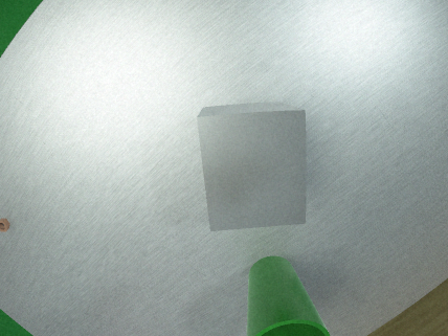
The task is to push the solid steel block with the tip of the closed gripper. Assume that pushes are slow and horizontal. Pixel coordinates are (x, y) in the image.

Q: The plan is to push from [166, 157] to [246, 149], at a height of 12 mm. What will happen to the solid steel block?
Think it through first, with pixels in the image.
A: In the image, it goes mostly right.
The center of mass is at [249, 157]. Projected to the push's height, it's at [245, 148].
The push's line passes through the center of mass.
Pushing right, through the center of mass, slides it with almost no turn.
Answer: It slides along with almost no turn.
